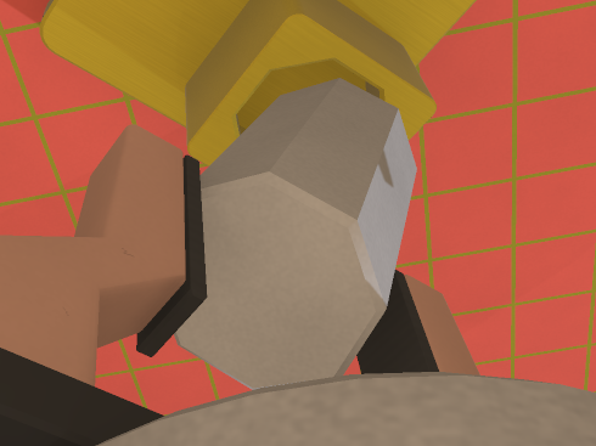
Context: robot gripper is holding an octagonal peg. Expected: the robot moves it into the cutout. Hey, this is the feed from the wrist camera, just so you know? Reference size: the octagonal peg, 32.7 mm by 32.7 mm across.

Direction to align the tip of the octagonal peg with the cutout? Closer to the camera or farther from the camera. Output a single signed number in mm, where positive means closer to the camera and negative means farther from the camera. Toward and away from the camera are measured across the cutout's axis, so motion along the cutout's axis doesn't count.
-3.2

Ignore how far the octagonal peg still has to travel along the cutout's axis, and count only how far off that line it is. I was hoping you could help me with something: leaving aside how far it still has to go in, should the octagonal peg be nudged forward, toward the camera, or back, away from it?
back

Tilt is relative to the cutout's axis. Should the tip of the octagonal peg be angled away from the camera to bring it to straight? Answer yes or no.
no

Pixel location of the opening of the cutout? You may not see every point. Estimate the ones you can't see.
(310, 129)

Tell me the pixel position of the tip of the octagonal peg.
(333, 156)

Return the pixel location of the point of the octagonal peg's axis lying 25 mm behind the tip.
(312, 195)

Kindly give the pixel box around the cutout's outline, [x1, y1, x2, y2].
[237, 63, 382, 189]

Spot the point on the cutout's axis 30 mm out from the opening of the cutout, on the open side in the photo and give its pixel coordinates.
(332, 205)

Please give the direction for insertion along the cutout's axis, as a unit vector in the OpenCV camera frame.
[-0.03, -0.55, 0.83]

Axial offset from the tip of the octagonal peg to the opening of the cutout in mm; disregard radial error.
17.9 mm

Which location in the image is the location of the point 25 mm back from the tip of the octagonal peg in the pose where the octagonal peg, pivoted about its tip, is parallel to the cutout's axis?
(356, 228)
